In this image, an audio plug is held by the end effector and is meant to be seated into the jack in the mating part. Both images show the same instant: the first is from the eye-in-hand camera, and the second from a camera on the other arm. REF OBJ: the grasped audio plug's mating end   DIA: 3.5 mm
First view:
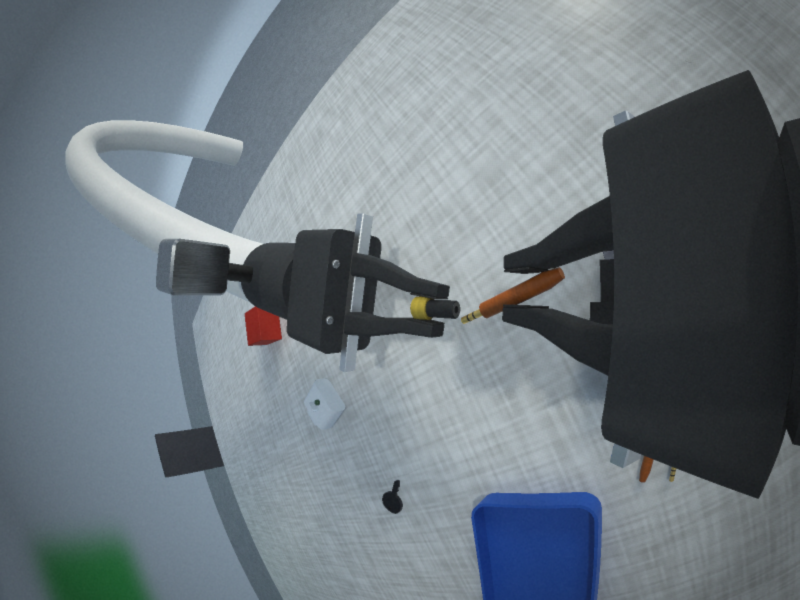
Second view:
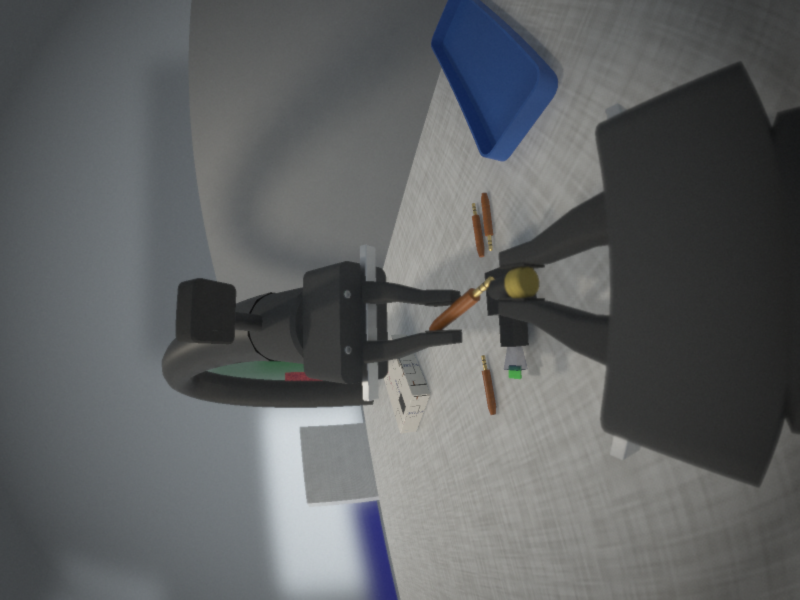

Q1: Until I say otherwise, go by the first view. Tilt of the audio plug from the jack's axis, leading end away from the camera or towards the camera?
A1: Away
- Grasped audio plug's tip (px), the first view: (462, 320)
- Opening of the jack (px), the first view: (456, 309)
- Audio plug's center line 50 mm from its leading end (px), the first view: (552, 277)
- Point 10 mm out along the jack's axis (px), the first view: (474, 310)
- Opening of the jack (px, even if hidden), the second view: (495, 289)
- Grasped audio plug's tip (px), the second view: (492, 279)
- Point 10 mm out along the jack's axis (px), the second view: (483, 292)
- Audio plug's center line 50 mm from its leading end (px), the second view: (436, 326)
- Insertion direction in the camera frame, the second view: [0.30, -0.11, -0.95]
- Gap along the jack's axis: 3.1 mm
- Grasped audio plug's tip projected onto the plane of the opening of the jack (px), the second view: (496, 278)
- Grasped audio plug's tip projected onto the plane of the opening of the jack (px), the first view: (456, 320)
